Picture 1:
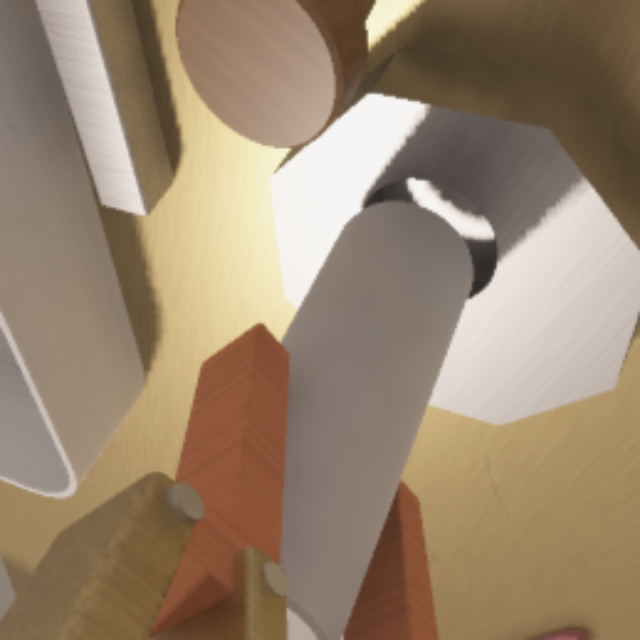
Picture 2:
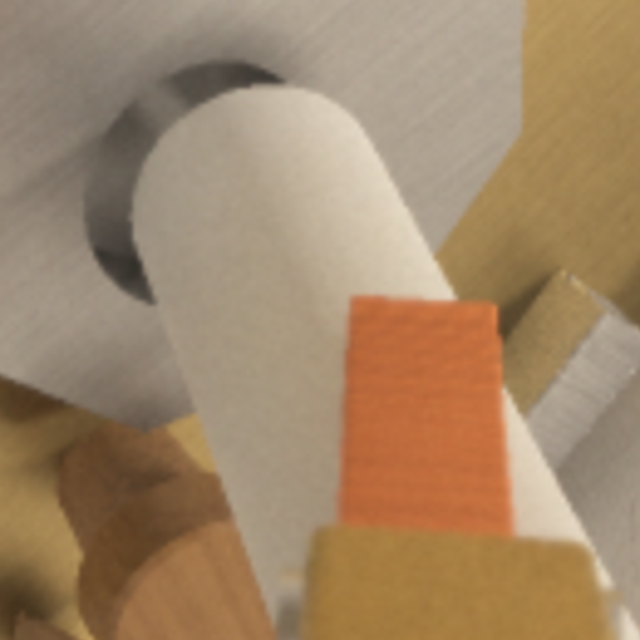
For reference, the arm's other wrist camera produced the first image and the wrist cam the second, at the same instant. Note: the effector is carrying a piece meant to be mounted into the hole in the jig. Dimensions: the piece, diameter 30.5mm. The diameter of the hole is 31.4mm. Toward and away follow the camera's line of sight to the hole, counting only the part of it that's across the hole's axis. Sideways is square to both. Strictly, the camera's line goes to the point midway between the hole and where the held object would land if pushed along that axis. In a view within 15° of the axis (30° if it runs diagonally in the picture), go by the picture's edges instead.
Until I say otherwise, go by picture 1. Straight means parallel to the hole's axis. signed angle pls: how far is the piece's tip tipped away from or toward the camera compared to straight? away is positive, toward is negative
+11°

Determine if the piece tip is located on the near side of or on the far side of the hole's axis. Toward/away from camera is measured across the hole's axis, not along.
Far side

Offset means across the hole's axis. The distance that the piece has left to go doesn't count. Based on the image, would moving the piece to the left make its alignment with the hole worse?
Yes

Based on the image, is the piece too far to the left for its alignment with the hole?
Yes

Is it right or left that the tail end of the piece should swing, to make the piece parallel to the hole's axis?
Left

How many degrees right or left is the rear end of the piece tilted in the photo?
3° right.

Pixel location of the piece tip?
[401, 269]

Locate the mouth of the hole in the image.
[426, 245]

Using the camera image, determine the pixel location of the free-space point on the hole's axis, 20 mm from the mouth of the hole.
[390, 310]

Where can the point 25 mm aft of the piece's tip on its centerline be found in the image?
[369, 340]

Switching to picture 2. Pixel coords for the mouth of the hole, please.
[205, 191]

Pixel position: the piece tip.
[257, 207]

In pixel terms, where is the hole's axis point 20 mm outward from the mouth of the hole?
[279, 274]

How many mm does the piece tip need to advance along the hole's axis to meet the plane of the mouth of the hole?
5.8 mm

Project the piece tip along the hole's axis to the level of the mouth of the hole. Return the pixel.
[236, 185]

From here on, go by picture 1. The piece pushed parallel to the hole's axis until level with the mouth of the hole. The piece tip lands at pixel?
[412, 251]
